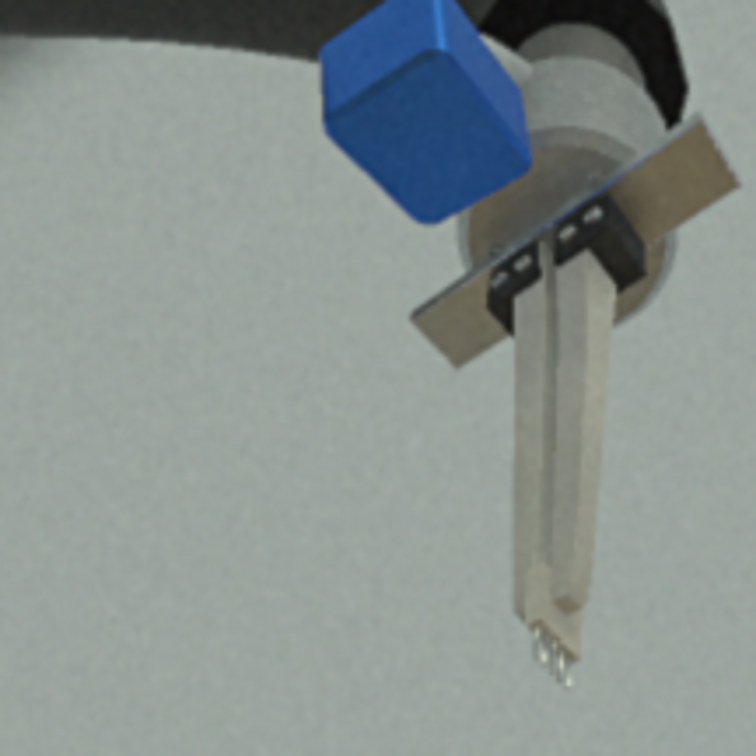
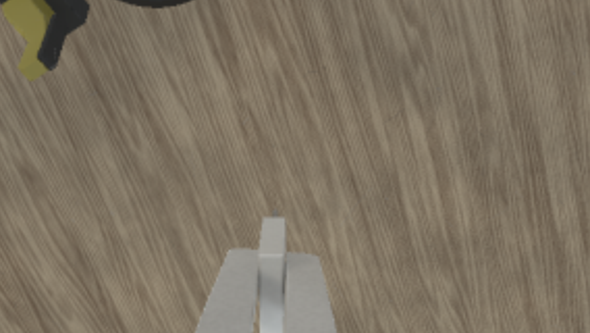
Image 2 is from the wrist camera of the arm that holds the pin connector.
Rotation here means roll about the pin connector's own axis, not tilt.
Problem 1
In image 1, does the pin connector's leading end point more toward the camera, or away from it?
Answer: Toward

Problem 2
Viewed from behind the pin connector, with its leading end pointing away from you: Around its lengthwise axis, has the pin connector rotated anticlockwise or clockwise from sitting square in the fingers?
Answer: Anticlockwise

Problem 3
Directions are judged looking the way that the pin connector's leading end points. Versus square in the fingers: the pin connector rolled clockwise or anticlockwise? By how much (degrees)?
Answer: 4.8° anticlockwise
